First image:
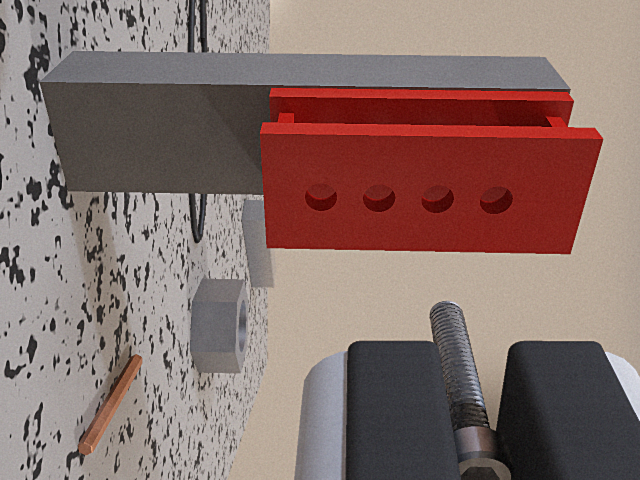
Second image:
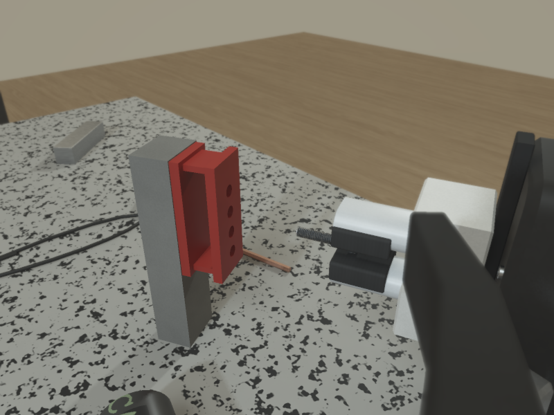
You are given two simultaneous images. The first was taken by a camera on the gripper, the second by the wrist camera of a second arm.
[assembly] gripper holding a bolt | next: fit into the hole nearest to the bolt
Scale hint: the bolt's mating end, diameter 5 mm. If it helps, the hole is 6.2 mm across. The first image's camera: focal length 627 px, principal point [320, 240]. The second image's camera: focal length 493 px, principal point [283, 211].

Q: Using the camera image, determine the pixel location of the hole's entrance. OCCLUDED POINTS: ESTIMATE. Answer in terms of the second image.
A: [230, 211]

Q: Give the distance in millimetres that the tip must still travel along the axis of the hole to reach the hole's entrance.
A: 34.4 mm

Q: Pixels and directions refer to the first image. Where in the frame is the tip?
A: [445, 313]

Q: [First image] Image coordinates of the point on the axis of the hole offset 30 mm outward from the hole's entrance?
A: [461, 300]

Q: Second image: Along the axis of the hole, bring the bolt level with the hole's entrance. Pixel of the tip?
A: [229, 218]

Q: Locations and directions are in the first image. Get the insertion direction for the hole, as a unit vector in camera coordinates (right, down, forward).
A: [0.03, -0.57, 0.82]

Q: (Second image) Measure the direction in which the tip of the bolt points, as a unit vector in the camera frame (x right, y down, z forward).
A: [-0.92, -0.21, 0.32]

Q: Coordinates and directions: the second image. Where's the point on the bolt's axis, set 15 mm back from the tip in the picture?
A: [328, 238]

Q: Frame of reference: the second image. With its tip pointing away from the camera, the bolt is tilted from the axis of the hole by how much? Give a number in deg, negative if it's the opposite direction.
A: 2.4

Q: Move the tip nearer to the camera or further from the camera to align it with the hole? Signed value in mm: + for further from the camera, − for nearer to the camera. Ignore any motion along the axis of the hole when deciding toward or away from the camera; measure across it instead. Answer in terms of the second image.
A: -0.6

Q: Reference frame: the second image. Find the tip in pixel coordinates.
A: [297, 231]

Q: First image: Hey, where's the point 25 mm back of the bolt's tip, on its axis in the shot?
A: [473, 450]

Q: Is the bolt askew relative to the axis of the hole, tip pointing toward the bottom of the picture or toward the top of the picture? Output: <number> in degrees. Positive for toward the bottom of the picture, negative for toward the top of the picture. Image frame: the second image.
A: -2.7

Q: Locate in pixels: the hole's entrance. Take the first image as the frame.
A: [437, 199]

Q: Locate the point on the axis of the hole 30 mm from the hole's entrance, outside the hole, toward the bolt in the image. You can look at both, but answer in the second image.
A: [289, 222]

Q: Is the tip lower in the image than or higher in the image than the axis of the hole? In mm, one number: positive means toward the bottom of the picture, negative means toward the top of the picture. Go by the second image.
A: 3.4

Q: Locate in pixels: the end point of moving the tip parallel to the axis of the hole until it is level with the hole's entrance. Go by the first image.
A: [421, 193]

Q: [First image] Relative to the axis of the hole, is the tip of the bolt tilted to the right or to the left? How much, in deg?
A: 0.0 degrees
